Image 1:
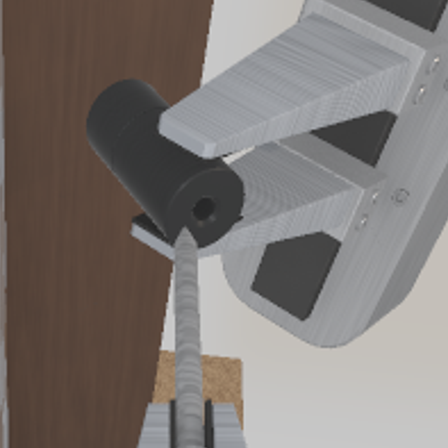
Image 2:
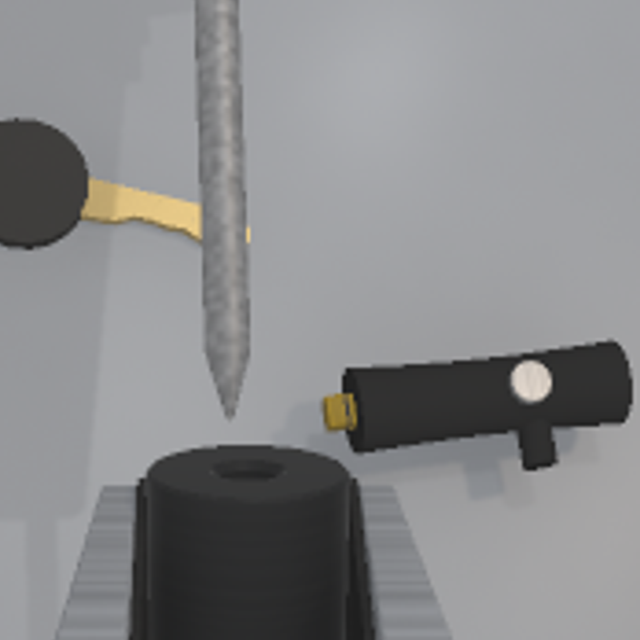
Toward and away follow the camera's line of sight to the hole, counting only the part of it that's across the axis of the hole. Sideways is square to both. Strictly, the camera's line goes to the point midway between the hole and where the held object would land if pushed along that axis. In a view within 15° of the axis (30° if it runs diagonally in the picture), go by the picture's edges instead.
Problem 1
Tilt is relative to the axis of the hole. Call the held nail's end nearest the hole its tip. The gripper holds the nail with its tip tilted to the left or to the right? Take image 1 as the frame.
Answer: The tip is tilted to the right.
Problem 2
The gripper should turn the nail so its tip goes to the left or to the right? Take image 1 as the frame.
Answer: So the tip goes to the left.
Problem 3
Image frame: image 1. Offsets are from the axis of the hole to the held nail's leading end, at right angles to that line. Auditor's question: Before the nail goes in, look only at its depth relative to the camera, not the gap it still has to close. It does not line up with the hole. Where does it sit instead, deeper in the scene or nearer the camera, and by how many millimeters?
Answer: Nearer the camera, 4.2 mm
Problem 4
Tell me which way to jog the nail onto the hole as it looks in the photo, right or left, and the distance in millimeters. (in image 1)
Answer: Right, 5.7 millimeters
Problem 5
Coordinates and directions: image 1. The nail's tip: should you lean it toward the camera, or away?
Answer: toward
